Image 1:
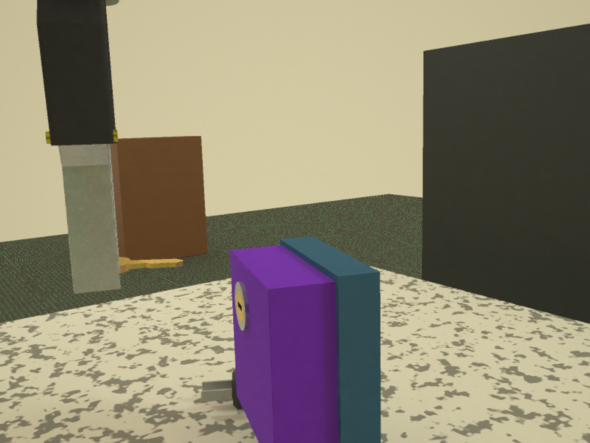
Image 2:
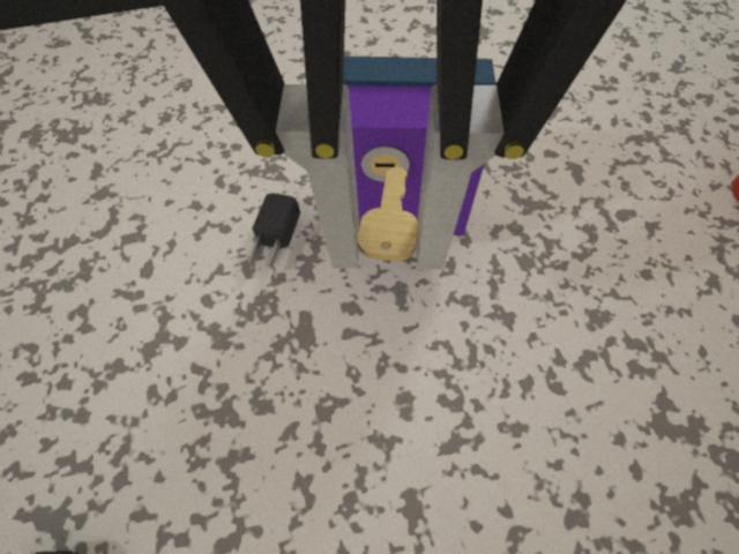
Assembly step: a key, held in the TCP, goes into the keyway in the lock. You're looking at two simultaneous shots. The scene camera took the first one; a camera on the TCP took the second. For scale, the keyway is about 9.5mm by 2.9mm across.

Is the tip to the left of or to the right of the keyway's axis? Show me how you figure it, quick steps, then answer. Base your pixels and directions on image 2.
Tip at (398, 168), keyway at (385, 165)
Gap along the axis ≈ 26.0 mm
Pushed straight in, it lands at (398, 124)
Its miss has a component of 12.8 px to the right
Scale that way ≈ 2.16 px/mm
Offset = 12.8 / 2.16 = 5.9 mm
Answer: right

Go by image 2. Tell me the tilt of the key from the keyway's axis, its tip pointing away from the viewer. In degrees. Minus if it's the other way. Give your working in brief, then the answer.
If it were straight, the key would be seen about 46° from end-on
It's seen about 44° from end-on
Its rear end leans 46 - 44 = 2° toward the viewer, so its tip points away from the viewer
Answer: 2

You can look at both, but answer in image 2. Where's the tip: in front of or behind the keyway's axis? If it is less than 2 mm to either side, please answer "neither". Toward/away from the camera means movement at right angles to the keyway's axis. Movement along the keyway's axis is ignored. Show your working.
Image 2: tip at (398, 168), keyway at (385, 165)
Image 1: tip at (182, 262), keyway at (239, 306)
Let g be the gap along the axis, d the offset away from image 2's camera, and s the offset to the right in image 2
s ≈ 5.9 mm
In image 2 it looks 1.4 mm out along the axis: 0.72 g + 0.7 d - 0.01 s = 1.4
In image 1 it looks -22.0 mm across the axis (down is positive): 0.96 d + 0.28 s = -22.0
Solving: g = 26.0 mm, d = -24.6 mm
Answer: in front

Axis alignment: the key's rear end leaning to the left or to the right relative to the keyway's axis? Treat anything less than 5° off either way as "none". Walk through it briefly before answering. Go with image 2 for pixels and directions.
Tip at (398, 168)
30 mm back along its center line: (389, 225)
If it were straight, that would be at (398, 228)
The difference has a component of 9.3 px to the left
At about 2.65 px/mm, that's 9.3 / 2.65 = 3.5 mm
Its rear end leans asin(3.5 / 30) = 7° that way, so its tip points to the right
Answer: left

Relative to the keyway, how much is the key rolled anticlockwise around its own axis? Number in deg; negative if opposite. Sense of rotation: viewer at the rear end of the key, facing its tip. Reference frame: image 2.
1

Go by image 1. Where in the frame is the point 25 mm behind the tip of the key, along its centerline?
(124, 264)

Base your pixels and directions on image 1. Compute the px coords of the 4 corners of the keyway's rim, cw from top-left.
(237, 300), (241, 306), (242, 312), (237, 306)

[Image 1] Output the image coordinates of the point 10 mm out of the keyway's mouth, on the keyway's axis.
(219, 308)

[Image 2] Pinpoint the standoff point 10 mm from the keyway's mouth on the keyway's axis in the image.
(385, 180)

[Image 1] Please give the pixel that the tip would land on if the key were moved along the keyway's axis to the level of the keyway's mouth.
(239, 257)

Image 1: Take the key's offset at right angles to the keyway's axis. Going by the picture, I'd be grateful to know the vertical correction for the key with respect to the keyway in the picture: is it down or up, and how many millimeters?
Down, 22.5 mm

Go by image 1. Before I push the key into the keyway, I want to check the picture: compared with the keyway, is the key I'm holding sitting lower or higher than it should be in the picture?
higher
